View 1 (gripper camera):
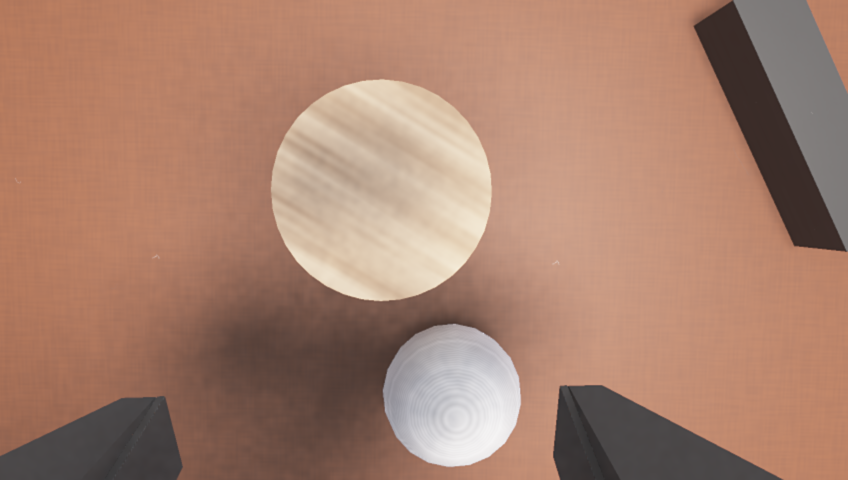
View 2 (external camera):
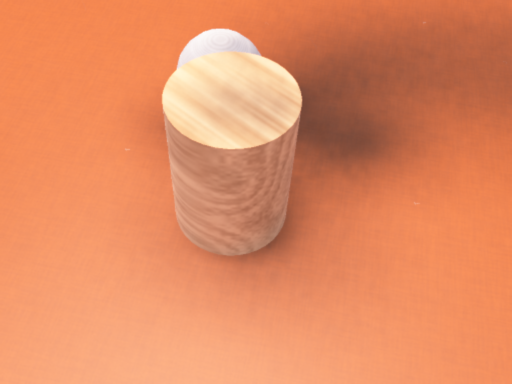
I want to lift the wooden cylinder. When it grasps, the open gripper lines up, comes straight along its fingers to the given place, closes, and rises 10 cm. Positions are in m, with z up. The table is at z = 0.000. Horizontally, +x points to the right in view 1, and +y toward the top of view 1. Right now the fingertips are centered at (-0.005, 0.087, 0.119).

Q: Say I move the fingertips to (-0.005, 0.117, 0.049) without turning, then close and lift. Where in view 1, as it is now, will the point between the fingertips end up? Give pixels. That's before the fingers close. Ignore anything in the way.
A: (387, 234)

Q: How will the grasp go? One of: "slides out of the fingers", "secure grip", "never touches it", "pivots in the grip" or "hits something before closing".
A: secure grip
